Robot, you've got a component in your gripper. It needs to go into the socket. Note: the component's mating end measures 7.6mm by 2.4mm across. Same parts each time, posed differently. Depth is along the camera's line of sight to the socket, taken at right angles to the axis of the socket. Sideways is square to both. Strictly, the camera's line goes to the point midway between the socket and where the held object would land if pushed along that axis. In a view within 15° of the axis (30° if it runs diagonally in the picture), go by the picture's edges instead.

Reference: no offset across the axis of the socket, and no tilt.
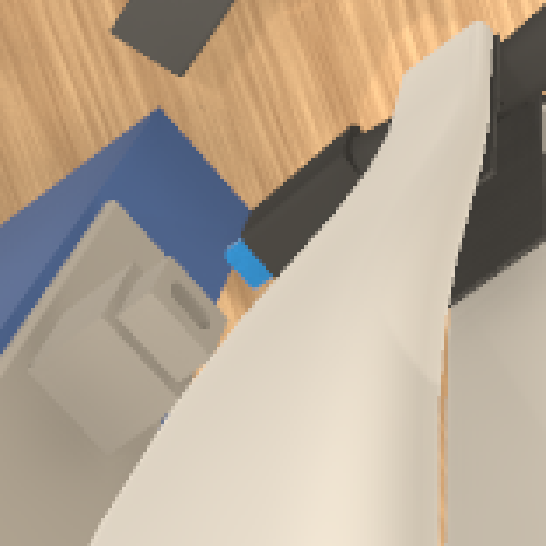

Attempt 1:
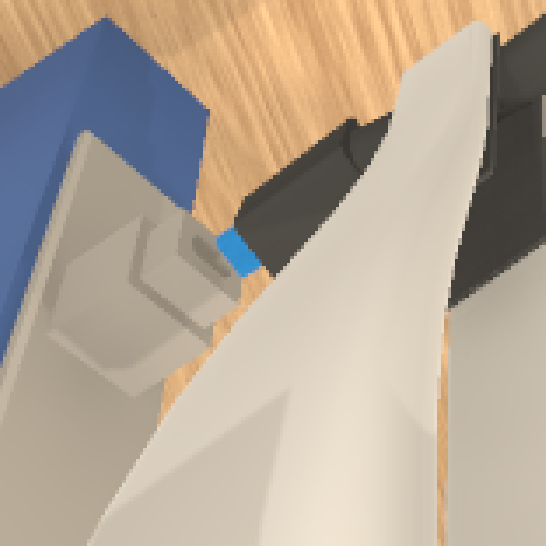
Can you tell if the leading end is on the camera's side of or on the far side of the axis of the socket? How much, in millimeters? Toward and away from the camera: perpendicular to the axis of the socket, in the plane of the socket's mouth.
Far side, 0.4 mm
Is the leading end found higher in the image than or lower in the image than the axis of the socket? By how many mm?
Lower, 1.5 mm
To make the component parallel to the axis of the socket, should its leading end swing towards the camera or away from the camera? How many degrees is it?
Towards, 1°
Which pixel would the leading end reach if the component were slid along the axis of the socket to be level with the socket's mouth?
(218, 265)

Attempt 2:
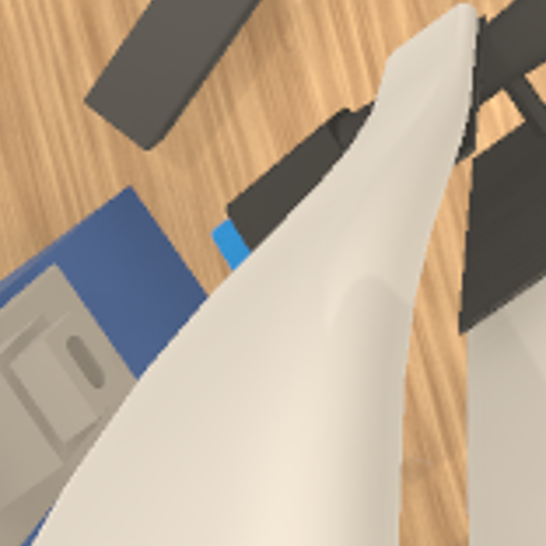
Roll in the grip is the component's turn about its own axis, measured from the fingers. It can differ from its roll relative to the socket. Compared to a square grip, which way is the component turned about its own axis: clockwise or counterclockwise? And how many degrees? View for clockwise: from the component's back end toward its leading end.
Clockwise, 17°
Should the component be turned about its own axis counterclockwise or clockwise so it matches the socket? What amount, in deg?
Counterclockwise, 6°
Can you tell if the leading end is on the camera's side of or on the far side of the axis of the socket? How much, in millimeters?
Far side, 3.4 mm
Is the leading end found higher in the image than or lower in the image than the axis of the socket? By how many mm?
Higher, 1.0 mm
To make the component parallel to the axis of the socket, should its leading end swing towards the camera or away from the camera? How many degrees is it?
0°
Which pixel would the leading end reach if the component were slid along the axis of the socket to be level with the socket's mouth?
(96, 345)

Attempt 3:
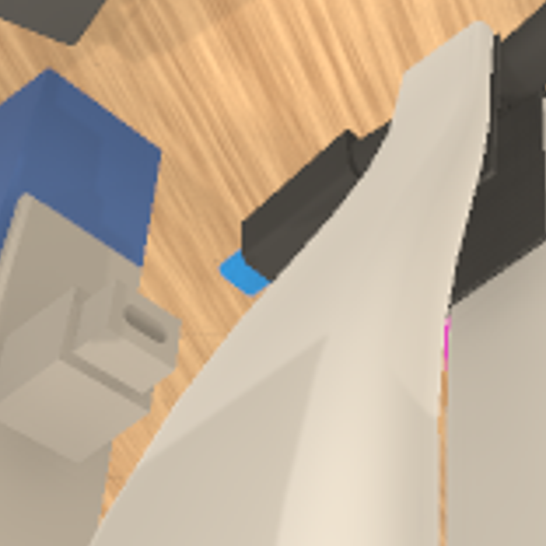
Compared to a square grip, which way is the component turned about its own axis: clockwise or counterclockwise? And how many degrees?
Counterclockwise, 18°
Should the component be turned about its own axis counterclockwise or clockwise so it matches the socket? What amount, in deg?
0°
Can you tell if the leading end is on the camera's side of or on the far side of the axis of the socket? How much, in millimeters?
Camera's side, 3.3 mm
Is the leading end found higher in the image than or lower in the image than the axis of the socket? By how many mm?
Lower, 2.6 mm
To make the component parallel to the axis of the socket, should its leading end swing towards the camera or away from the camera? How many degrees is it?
Away, 4°
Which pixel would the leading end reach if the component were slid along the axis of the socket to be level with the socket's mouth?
(141, 348)

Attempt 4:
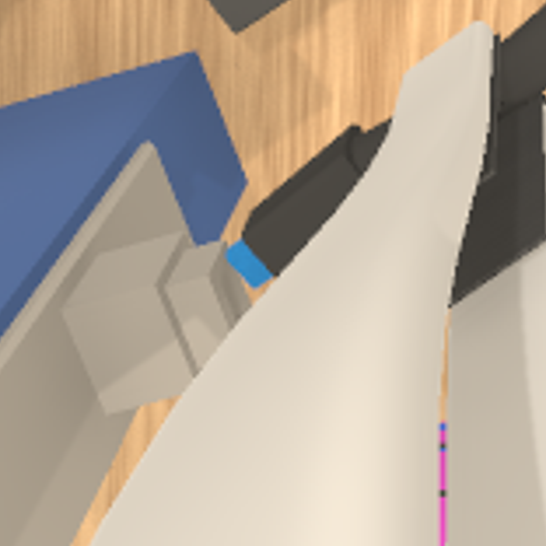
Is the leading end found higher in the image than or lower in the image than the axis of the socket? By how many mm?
Higher, 3.4 mm
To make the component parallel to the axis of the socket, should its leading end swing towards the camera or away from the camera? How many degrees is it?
Towards, 10°
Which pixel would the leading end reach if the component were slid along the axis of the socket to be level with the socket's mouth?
(228, 272)

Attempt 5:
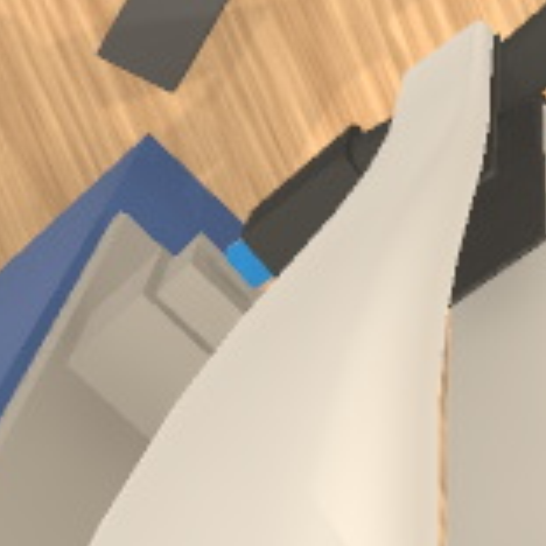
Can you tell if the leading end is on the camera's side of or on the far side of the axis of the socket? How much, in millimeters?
Camera's side, 0.3 mm
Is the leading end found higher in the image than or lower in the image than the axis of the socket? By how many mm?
Lower, 0.3 mm
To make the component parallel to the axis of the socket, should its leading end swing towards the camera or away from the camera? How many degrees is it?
Towards, 6°
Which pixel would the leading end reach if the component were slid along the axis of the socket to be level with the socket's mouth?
(229, 280)

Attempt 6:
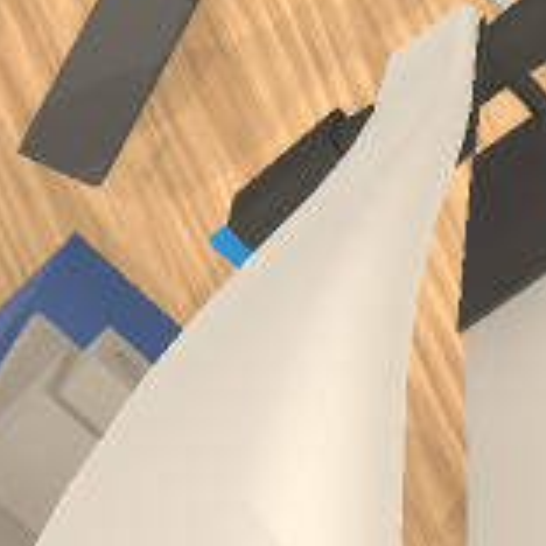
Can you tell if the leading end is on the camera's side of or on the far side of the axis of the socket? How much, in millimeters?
Far side, 0.2 mm
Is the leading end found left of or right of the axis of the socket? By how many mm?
Left, 2.5 mm
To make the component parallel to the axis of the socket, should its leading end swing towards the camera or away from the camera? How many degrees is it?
Towards, 10°
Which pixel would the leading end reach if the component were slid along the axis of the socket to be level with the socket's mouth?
(125, 358)

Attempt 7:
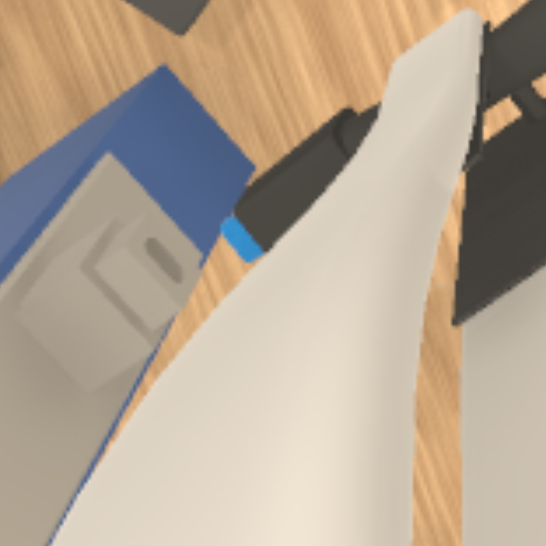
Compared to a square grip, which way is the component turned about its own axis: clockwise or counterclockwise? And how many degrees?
Clockwise, 3°
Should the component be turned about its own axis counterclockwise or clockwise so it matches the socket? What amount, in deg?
Counterclockwise, 3°
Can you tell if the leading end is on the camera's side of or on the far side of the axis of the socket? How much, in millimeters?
Camera's side, 3.2 mm
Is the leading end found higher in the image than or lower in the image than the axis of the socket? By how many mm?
Lower, 4.0 mm
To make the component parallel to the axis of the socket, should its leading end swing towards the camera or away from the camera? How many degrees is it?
Away, 1°
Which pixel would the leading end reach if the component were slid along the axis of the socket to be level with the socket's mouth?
(165, 291)
